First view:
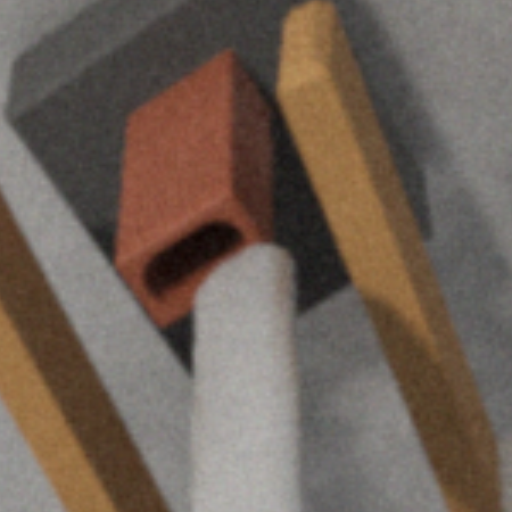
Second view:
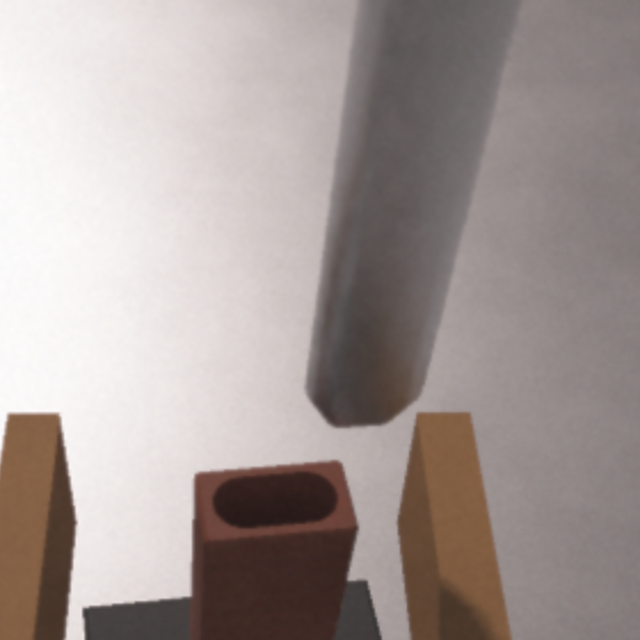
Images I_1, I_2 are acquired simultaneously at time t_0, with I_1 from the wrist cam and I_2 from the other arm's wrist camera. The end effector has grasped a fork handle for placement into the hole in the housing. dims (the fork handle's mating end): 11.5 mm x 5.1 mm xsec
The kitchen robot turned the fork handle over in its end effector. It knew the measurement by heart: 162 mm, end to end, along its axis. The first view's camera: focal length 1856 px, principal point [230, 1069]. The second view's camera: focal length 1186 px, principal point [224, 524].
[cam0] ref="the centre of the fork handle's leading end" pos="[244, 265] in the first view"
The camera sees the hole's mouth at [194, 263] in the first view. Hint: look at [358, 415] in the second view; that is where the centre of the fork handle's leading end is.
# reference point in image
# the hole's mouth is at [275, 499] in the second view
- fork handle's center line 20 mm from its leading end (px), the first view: [245, 363]
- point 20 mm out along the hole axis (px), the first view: [192, 355]
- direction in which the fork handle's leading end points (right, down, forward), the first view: [0.00, -0.78, 0.63]
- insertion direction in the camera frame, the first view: [0.00, -0.78, 0.63]
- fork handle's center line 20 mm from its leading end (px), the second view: [389, 259]
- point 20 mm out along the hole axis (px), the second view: [291, 366]
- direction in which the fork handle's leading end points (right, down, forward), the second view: [-0.04, 0.59, 0.81]
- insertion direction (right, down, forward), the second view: [-0.04, 0.59, 0.81]
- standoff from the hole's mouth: 10.8 mm
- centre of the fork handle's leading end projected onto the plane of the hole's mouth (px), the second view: [345, 482]
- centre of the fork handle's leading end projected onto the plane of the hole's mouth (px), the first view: [244, 217]
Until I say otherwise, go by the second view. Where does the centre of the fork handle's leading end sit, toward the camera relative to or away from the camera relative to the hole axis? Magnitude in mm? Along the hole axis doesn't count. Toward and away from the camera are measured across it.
away, 3.6 mm
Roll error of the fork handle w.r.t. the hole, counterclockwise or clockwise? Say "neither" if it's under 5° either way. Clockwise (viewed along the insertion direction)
neither
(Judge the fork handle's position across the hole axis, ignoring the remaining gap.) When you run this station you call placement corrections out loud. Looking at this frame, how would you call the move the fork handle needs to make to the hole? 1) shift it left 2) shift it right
1
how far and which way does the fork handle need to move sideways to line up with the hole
7.0 mm left
